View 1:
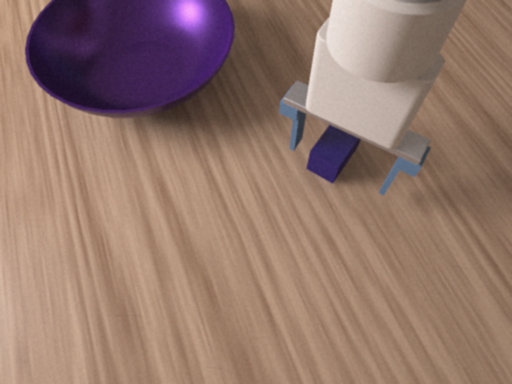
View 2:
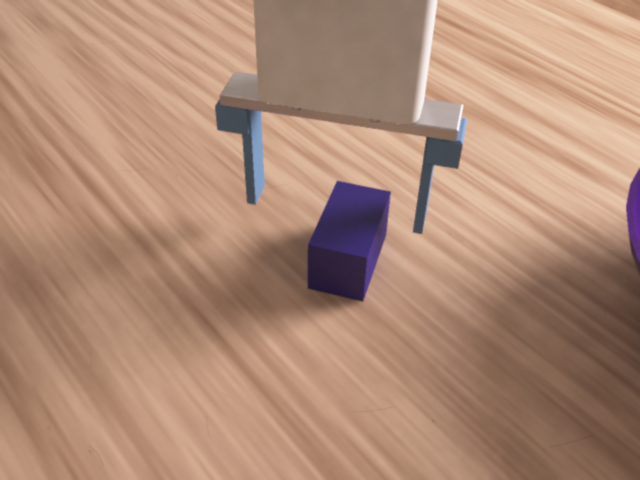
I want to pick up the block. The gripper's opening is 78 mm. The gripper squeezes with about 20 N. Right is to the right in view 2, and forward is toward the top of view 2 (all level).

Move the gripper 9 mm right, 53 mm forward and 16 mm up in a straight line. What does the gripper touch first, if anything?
Nothing
